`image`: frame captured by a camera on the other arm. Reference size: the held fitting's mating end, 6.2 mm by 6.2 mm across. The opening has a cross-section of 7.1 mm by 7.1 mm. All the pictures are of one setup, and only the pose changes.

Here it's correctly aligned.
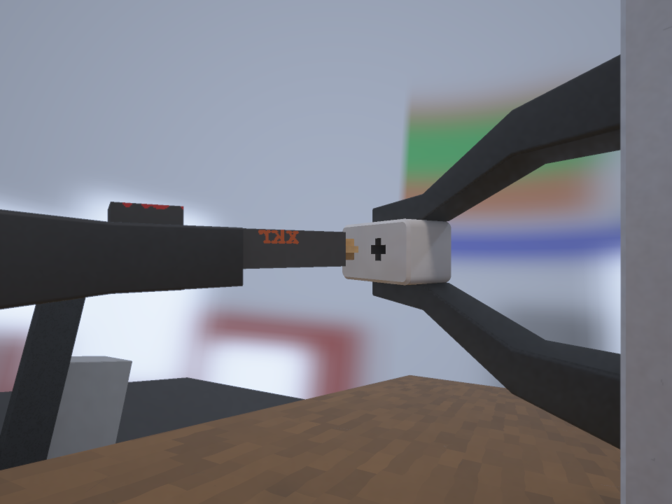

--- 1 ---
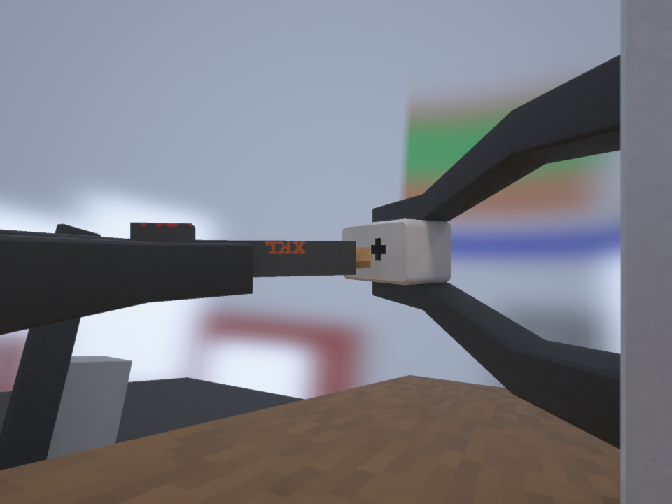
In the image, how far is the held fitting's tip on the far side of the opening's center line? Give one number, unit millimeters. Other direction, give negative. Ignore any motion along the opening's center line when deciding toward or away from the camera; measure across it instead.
-2.5
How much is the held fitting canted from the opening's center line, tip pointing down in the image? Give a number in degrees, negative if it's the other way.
0
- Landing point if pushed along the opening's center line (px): (383, 257)
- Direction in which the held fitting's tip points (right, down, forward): [0.95, 0.00, 0.30]

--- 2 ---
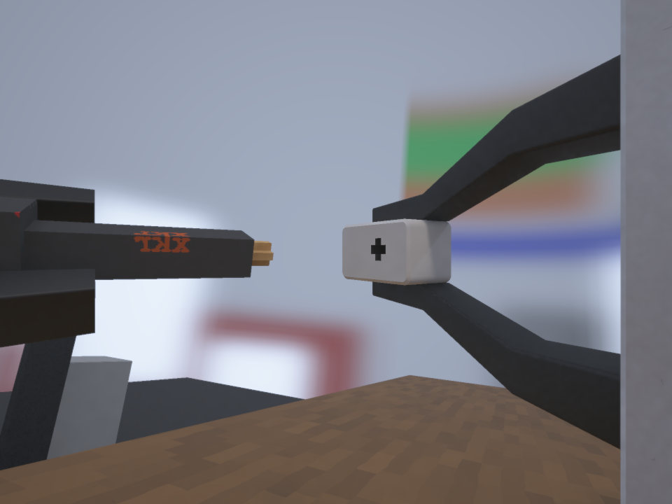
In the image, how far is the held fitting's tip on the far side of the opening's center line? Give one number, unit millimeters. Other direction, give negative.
1.4
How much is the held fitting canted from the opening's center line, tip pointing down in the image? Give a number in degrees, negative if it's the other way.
1
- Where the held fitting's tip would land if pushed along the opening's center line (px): (375, 253)
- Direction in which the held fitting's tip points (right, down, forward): [0.86, 0.02, 0.51]

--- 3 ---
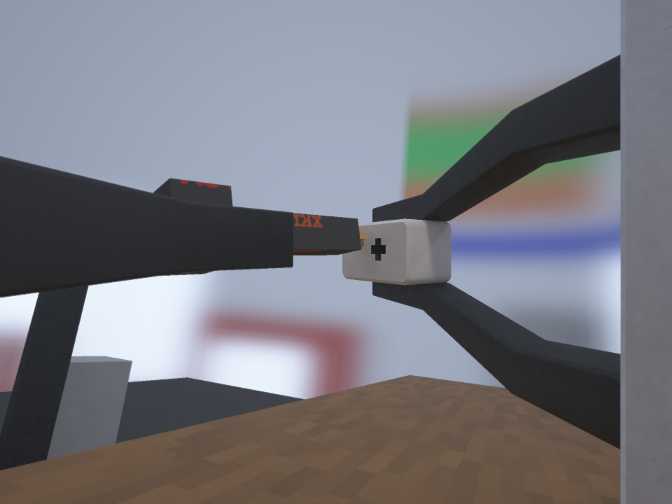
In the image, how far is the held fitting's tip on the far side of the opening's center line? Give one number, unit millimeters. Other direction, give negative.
6.0
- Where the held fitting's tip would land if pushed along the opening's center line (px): (366, 238)
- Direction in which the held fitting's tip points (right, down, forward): [0.73, 0.00, 0.68]

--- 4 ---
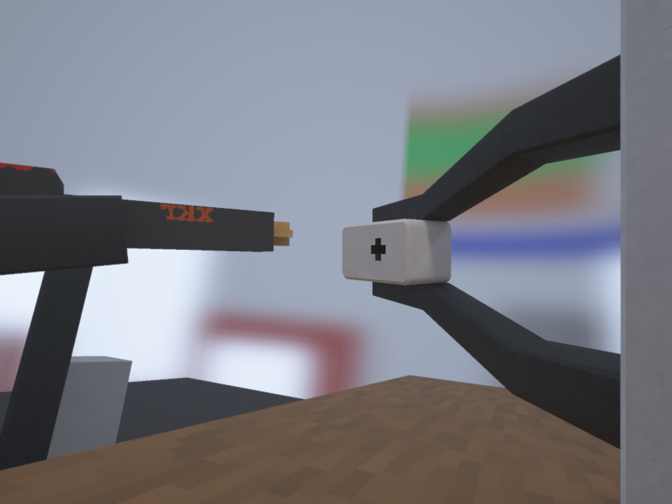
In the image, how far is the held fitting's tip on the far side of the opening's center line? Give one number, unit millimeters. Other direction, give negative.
-0.5
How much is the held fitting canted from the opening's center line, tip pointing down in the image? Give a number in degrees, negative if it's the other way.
1
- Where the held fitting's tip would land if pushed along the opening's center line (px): (379, 236)
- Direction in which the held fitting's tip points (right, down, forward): [0.85, 0.03, 0.52]

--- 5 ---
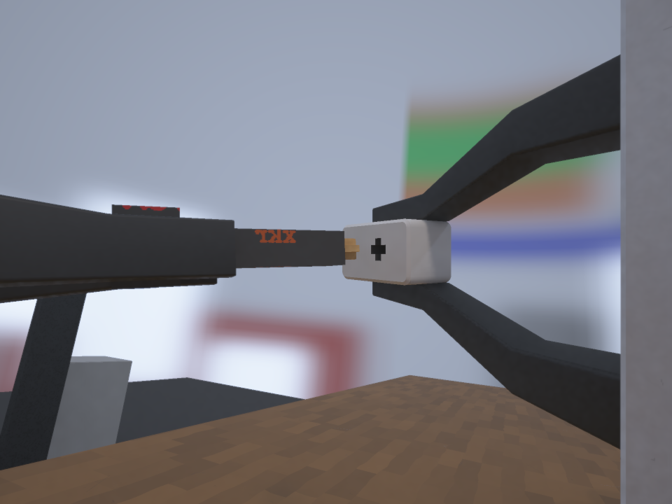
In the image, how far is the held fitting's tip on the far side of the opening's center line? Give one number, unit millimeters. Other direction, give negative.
0.3
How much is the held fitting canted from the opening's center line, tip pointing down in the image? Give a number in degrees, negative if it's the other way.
0
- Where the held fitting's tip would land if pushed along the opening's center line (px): (377, 249)
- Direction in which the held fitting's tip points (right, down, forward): [0.89, 0.00, 0.46]

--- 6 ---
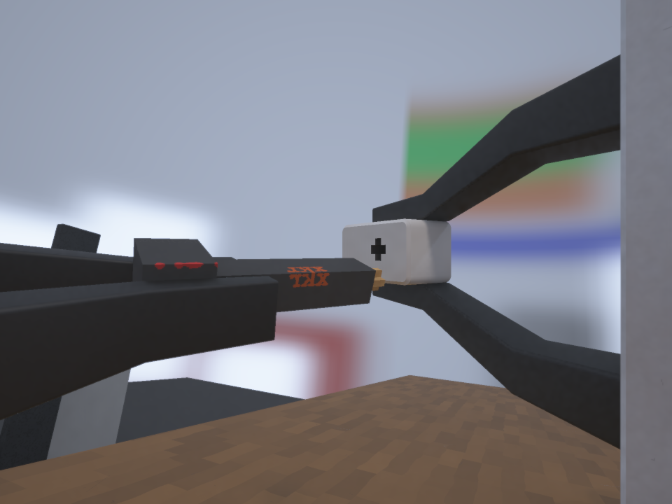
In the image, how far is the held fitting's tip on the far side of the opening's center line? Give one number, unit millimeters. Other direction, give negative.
-6.2
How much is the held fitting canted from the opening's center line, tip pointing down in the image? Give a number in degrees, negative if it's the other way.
0
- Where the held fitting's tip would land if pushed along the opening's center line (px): (392, 278)
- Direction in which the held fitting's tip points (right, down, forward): [0.84, 0.00, 0.55]

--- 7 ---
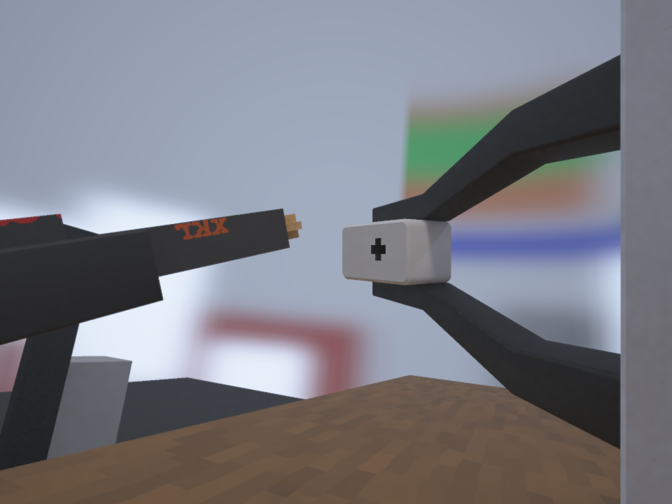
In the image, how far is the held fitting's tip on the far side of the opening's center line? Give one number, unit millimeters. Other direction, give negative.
-2.7
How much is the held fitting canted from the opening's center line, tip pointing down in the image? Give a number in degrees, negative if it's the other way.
-11
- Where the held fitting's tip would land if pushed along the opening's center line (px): (384, 229)
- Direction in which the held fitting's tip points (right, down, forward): [0.75, -0.19, 0.64]
